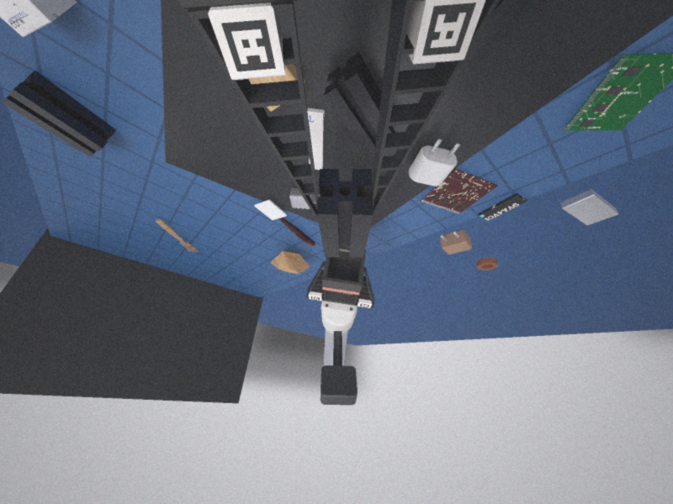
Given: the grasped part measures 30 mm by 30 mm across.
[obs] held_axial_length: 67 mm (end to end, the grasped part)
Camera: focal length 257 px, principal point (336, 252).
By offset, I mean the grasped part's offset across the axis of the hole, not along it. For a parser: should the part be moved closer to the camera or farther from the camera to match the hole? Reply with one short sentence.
It should be moved farther from the camera.
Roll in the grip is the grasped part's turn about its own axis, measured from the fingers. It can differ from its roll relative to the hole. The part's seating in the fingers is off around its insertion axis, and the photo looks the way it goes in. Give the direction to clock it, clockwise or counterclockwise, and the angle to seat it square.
counterclockwise, 8°
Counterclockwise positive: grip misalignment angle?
-8°
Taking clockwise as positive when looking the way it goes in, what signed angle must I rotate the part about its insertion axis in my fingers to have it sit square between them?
-8°
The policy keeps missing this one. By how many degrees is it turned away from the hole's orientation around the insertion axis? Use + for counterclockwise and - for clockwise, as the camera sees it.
7°
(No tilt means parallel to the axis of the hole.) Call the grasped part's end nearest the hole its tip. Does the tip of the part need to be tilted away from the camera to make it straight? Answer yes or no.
no
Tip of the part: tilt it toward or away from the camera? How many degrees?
Toward, 7°
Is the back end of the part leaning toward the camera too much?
Yes
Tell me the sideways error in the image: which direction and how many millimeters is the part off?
Left, 3.3 mm
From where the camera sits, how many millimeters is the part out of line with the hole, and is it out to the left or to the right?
3.3 mm, to the left
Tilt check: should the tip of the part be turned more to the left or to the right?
left
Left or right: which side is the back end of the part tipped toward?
Left
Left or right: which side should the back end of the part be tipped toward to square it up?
Right
